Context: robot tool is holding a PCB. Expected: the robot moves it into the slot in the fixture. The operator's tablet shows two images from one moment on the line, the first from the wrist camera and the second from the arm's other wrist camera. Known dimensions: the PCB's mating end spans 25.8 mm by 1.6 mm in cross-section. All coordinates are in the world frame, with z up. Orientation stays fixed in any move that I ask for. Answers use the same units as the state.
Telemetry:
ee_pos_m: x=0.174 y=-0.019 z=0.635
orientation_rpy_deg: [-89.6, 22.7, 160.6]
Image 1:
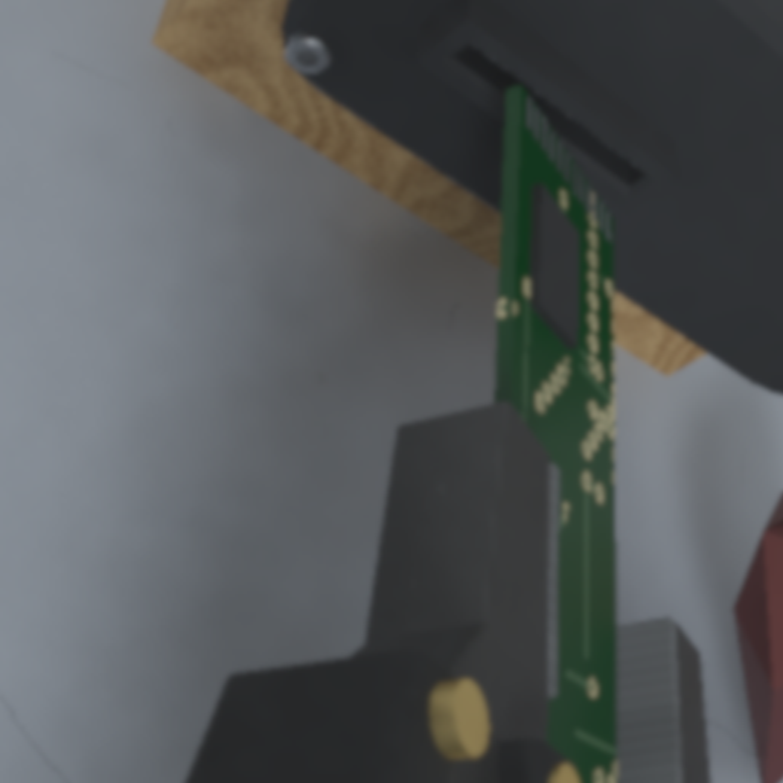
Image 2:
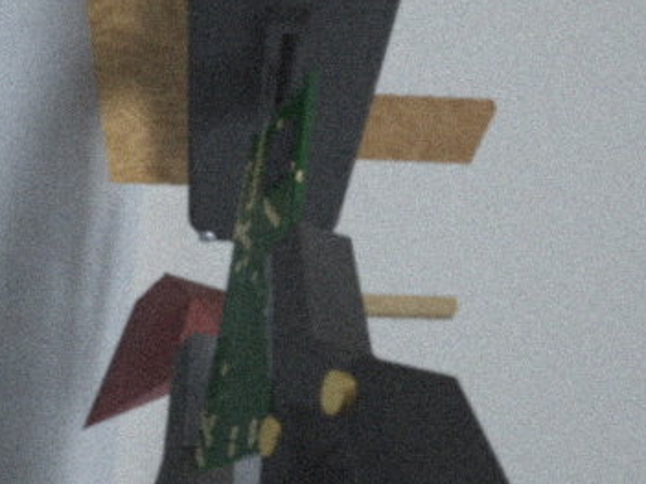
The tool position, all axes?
x=0.174 y=-0.019 z=0.635
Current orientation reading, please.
[-89.6, 22.7, 160.6]
